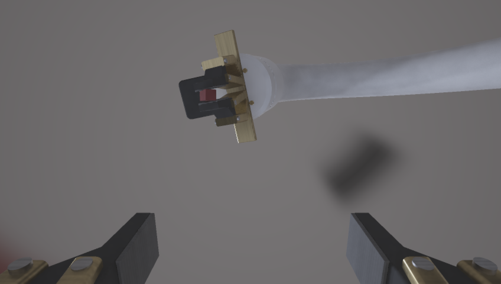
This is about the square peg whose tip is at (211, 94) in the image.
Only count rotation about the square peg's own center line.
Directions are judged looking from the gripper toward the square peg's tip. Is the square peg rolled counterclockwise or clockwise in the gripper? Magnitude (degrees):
counterclockwise, 13.6 degrees
